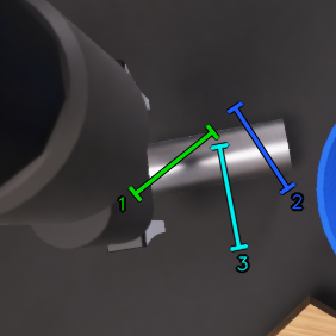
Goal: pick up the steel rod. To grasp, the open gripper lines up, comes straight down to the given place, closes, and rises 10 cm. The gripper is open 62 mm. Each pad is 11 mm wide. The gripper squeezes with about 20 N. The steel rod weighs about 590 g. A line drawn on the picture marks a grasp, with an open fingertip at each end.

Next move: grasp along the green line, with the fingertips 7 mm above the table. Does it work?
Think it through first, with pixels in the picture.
Open fingertips: (135, 193) and (212, 132)
Way in: a finger hits the steel rod at (213, 133).
Answer: No
